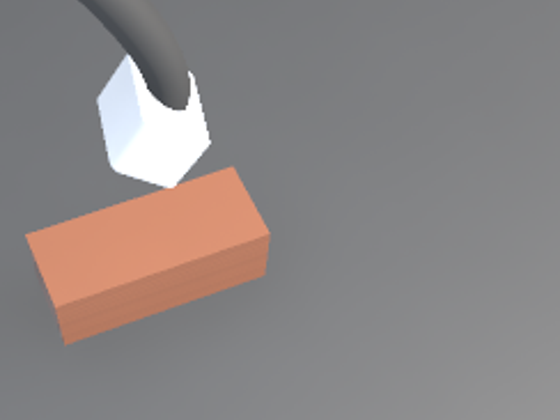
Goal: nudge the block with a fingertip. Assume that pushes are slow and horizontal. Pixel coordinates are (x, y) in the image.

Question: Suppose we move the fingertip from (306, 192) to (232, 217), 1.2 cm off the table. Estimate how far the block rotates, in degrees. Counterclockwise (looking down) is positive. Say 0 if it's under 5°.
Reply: 0
